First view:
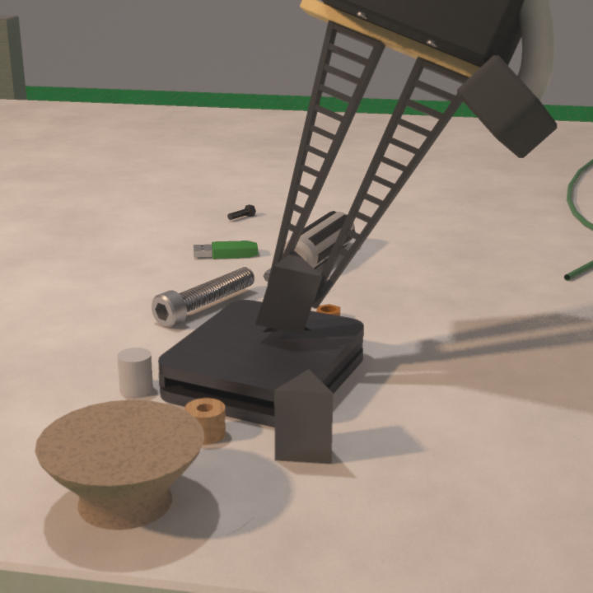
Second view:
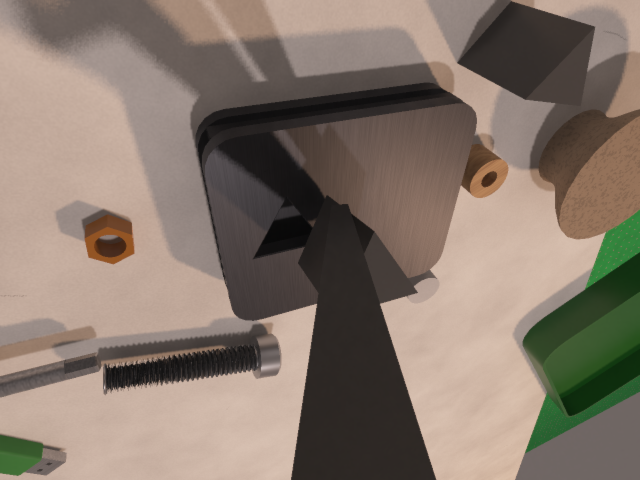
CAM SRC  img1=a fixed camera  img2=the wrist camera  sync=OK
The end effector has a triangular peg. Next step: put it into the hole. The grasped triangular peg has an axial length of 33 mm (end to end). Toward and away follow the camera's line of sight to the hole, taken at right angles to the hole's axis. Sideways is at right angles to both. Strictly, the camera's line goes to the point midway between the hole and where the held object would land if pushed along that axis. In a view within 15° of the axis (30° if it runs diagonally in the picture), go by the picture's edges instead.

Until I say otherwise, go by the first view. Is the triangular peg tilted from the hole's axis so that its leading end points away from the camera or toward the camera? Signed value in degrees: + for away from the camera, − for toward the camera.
7
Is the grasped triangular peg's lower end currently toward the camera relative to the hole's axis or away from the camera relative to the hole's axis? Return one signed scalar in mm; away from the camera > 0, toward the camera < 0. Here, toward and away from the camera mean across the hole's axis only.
-11
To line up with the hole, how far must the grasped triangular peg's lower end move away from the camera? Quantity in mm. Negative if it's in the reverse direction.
11
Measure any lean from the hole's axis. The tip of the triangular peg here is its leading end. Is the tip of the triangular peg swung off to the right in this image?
No.
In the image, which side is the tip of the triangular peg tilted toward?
Left
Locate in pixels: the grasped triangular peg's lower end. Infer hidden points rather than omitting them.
x=278, y=322
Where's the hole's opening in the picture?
x=286, y=325
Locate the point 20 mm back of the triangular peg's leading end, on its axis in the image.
x=289, y=287
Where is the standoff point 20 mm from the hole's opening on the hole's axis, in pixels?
x=286, y=287
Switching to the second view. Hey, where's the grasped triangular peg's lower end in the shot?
x=330, y=235
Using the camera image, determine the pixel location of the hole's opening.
x=288, y=233
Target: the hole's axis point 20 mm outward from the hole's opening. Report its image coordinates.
x=309, y=275
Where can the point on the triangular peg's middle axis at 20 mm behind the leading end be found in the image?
x=356, y=260
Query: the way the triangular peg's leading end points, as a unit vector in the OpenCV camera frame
[-0.34, -0.36, 0.87]
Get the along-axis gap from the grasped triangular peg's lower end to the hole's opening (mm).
7 mm
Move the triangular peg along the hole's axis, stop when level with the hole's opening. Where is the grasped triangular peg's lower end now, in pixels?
x=323, y=223
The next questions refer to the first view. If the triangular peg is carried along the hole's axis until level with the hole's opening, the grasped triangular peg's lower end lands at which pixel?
x=278, y=334
